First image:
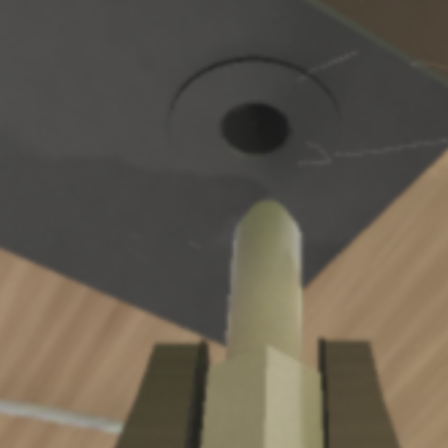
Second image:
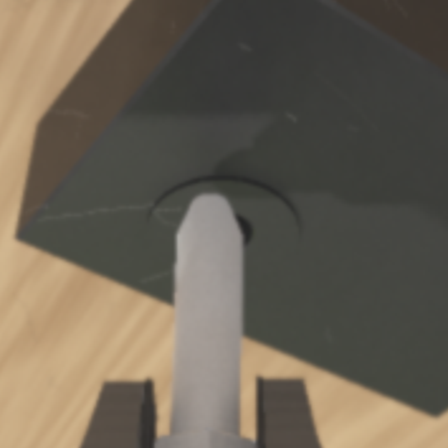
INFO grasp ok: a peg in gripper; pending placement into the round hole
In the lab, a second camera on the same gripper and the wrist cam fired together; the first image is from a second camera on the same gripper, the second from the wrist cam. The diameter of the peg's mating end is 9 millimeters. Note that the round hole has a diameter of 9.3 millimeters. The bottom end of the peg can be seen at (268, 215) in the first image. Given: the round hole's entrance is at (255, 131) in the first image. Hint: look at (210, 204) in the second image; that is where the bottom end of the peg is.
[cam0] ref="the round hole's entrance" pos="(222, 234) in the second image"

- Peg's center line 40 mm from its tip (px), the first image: (261, 416)
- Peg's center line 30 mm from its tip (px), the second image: (205, 402)
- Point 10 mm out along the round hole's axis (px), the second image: (222, 285)
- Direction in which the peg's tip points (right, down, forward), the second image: [-0.01, -0.84, 0.55]
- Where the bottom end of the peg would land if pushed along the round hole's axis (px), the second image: (211, 181)
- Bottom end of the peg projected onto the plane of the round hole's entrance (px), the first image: (268, 193)

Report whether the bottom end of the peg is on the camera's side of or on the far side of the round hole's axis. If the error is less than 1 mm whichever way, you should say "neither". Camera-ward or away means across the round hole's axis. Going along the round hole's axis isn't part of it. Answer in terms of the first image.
Far side

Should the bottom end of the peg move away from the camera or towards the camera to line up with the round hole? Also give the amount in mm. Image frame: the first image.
Towards, 11 mm

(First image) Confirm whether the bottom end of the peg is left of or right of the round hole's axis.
Right

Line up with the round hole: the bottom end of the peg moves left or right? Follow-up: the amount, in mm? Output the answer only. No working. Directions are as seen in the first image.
Left, 2 mm

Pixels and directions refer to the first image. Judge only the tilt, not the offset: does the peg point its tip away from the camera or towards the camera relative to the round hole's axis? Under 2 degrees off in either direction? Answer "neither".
Away

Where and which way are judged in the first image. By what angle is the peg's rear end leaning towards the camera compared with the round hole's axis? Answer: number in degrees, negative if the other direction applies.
11
